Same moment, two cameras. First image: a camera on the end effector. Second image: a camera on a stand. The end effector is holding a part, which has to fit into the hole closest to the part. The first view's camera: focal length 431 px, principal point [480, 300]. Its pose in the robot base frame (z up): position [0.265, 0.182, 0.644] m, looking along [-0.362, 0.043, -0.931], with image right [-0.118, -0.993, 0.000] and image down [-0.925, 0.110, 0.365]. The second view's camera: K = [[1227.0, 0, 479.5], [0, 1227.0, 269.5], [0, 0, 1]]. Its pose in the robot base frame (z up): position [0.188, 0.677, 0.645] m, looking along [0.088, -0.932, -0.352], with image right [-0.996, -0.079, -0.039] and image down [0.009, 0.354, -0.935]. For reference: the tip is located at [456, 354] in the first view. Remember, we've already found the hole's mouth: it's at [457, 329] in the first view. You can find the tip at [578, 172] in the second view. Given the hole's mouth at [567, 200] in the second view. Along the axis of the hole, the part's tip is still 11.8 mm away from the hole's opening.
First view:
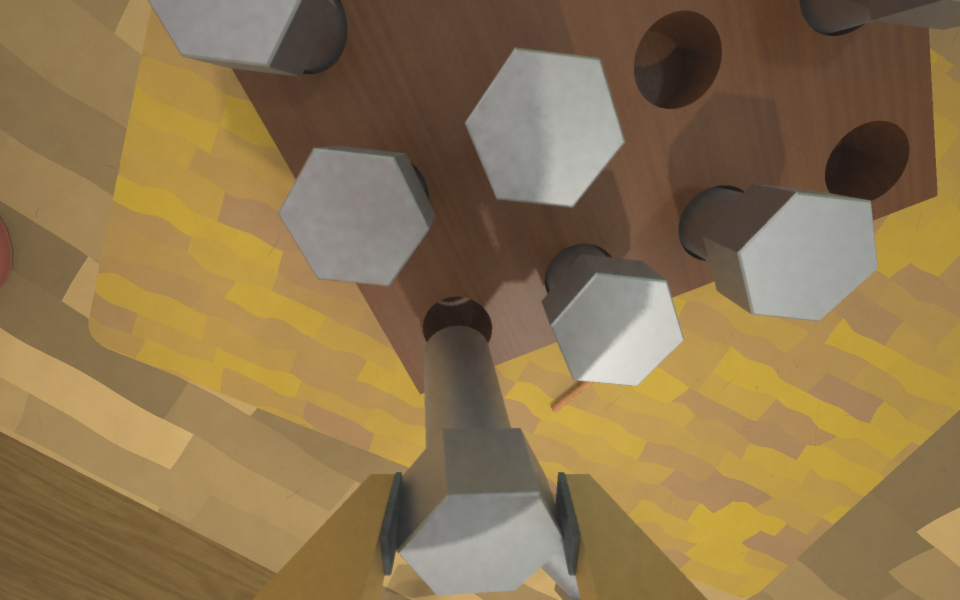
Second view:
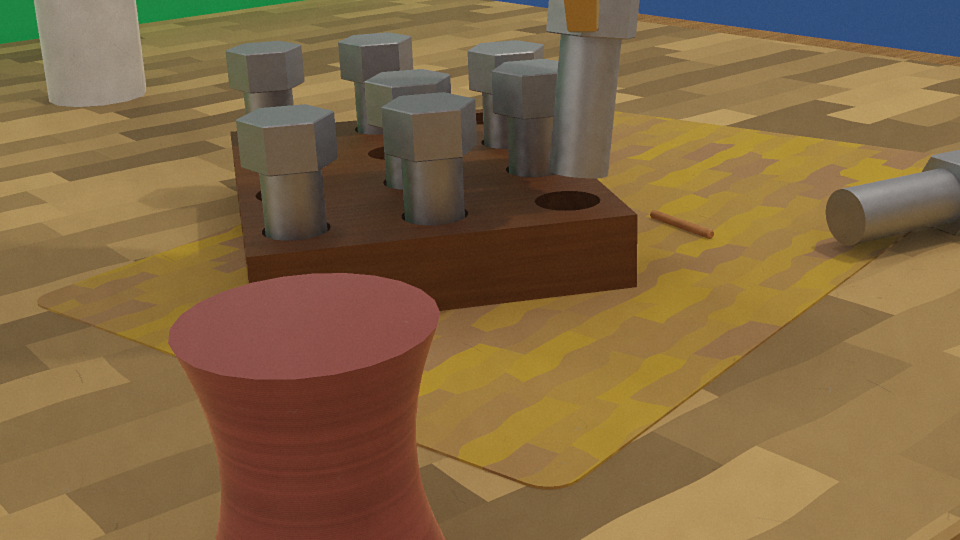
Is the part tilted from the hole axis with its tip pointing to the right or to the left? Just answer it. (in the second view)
Left
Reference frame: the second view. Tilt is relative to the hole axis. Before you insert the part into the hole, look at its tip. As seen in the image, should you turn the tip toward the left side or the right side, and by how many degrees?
The right side, 6.0 degrees
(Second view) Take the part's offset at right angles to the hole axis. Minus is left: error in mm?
4.6 mm
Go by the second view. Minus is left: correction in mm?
-4.6 mm
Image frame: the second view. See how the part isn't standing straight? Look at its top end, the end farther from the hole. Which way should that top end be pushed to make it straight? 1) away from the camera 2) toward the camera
2
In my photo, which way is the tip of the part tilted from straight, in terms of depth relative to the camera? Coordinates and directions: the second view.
Toward the camera
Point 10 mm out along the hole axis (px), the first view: [456, 340]
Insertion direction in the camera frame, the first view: [0.00, -0.36, 0.93]
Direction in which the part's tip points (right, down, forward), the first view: [-0.13, -0.44, 0.89]
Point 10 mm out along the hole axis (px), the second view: [567, 176]
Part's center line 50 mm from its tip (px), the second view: [590, 47]
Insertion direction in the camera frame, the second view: [0.04, 0.94, 0.35]
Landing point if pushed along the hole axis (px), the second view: [578, 200]
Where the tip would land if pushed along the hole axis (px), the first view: [458, 339]
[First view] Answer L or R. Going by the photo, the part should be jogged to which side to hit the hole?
L
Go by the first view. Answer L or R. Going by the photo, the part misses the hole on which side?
R
